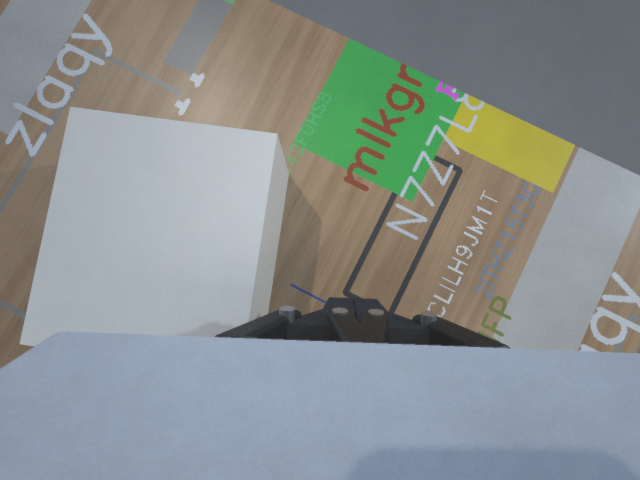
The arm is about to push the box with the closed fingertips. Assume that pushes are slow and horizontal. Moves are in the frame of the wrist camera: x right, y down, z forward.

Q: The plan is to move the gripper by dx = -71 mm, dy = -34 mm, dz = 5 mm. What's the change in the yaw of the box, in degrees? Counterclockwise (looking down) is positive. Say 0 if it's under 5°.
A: 0

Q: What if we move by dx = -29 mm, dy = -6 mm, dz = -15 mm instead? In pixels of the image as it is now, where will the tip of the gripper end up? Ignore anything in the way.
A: [260, 320]
